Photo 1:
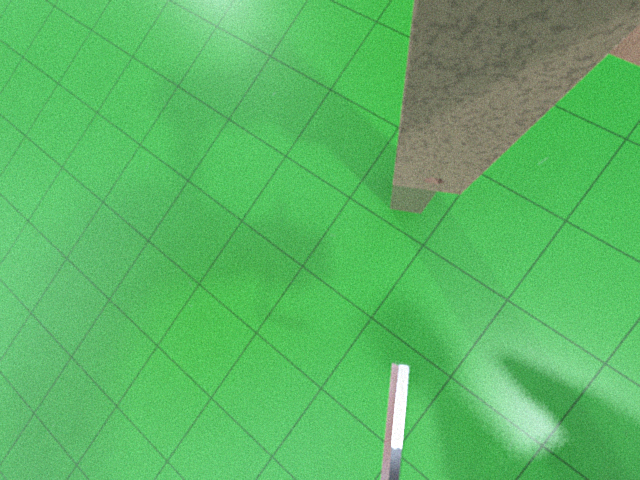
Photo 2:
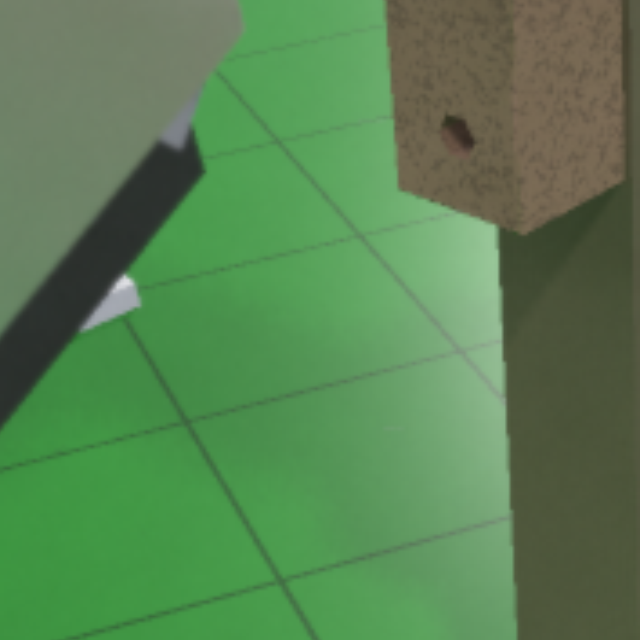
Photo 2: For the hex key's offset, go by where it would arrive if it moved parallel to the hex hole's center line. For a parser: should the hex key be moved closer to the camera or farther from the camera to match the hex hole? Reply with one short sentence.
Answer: It should be moved farther from the camera.

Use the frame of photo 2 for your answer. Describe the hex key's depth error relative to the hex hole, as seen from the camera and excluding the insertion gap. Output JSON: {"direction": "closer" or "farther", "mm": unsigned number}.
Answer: {"direction": "closer", "mm": 0.7}

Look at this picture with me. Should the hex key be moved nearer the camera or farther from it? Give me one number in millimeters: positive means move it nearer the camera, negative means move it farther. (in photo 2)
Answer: -0.7 mm

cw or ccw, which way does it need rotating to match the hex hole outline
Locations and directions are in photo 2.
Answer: ccw

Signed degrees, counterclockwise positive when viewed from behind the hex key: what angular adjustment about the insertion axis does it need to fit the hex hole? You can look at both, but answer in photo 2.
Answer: +14

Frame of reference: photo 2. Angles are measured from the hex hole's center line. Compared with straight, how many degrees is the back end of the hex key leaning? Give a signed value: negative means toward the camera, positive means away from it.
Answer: -7°

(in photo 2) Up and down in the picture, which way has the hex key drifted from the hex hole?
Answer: Up

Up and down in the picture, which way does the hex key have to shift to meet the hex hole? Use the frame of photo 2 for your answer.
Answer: Down

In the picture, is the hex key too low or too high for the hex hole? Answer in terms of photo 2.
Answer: It's too high in the picture.
